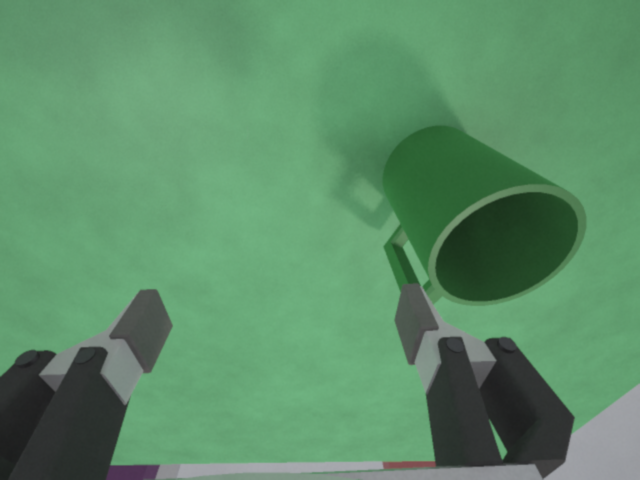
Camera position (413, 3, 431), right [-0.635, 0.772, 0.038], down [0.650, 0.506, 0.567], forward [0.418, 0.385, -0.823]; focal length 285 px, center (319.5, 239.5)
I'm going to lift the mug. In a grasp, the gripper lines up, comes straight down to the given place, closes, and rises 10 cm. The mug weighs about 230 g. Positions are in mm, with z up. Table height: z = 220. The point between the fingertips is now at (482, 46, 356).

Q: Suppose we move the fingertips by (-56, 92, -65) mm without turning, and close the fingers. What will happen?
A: It's held firmly, and lifts cleanly.
